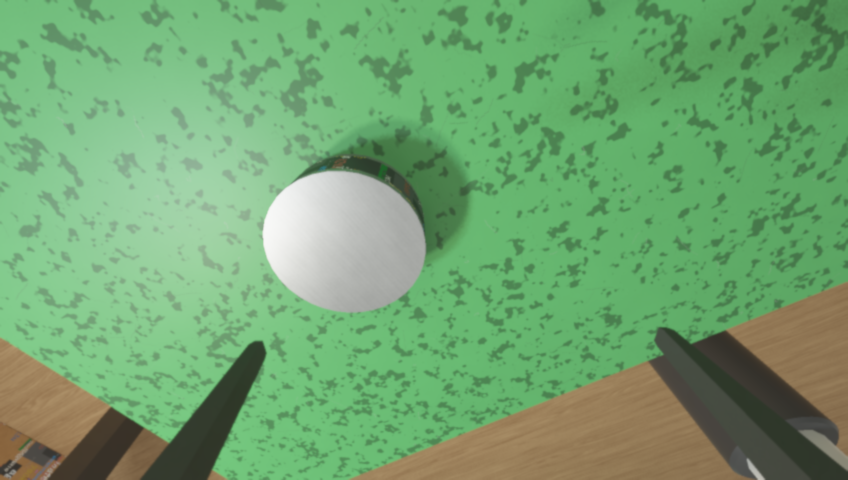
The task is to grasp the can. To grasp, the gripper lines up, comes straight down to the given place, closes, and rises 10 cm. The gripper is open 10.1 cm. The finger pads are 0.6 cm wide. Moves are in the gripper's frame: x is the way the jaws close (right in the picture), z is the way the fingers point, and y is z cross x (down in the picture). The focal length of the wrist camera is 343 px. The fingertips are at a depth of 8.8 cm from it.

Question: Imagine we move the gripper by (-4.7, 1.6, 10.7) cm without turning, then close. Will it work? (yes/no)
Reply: yes

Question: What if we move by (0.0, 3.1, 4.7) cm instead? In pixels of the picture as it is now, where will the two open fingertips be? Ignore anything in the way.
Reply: (325, 318) and (565, 310)

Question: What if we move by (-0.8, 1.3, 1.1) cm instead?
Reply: (262, 353) and (594, 342)

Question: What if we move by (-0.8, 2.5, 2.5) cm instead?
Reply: (286, 347) and (568, 338)

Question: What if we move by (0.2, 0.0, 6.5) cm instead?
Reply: (328, 234) and (565, 227)

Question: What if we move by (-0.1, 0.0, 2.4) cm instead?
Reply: (291, 290) and (605, 281)

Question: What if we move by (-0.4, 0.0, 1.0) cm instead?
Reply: (263, 320) and (619, 309)

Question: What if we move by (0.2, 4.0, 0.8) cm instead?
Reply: (308, 418) and (612, 408)

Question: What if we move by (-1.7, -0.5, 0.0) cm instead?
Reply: (193, 334) and (596, 321)
